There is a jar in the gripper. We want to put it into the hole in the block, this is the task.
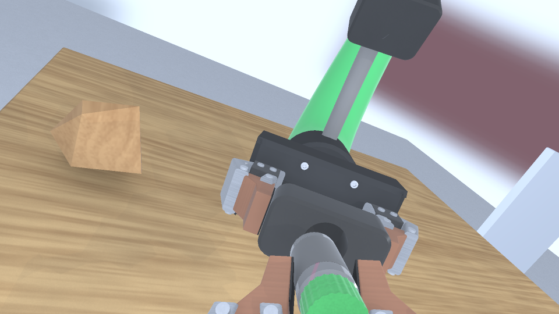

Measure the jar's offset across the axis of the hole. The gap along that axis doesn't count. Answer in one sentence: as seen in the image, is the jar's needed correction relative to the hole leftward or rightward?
Its needed correction is rightward.

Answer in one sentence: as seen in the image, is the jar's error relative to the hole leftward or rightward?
Its error is leftward.

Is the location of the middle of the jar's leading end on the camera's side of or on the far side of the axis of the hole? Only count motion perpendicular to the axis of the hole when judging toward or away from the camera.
camera's side

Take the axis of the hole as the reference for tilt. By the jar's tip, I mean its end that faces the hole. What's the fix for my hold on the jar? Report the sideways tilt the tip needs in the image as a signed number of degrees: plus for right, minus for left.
7°

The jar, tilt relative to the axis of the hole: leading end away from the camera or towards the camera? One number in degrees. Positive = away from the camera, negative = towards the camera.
5

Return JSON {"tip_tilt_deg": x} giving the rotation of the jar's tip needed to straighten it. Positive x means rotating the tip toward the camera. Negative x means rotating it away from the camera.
{"tip_tilt_deg": 5}
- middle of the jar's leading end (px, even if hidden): (313,253)
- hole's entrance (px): (324,243)
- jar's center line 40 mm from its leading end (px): (329,301)
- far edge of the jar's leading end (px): (314,271)
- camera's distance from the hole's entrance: 17.1 cm
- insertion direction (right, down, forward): [0.08, -0.20, 0.98]
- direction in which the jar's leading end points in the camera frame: [-0.03, -0.11, 0.99]
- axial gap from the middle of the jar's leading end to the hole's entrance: 12.7 mm
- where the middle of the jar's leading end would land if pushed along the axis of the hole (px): (312,240)
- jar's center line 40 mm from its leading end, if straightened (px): (315,311)
